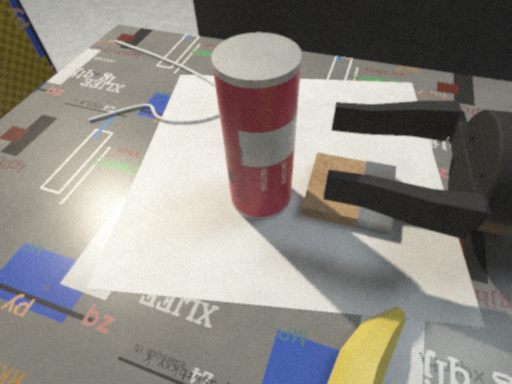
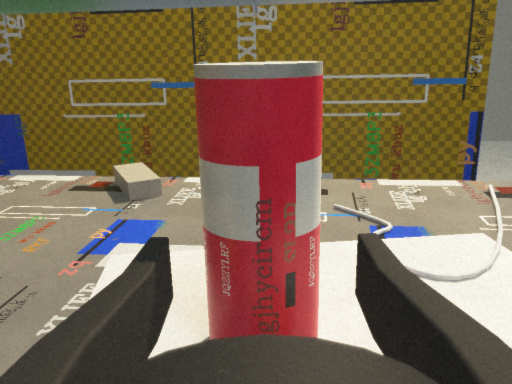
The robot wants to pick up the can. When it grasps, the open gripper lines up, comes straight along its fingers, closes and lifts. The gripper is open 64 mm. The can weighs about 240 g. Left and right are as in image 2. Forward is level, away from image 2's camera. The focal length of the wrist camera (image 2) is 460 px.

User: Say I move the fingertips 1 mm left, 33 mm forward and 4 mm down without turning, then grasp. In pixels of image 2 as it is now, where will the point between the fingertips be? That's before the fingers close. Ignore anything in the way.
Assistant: (261, 240)

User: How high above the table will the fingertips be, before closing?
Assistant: 63 mm

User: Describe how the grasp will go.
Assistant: It slips out as the fingers close.

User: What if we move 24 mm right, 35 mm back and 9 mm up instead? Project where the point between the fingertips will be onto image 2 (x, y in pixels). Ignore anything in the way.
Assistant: (353, 292)

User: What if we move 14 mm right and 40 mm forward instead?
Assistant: (294, 225)

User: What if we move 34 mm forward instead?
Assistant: (262, 230)

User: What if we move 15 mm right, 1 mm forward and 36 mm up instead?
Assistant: (307, 163)

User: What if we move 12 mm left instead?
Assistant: (230, 267)

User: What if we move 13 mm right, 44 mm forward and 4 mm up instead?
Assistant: (292, 212)

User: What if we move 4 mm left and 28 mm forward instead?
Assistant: (252, 236)
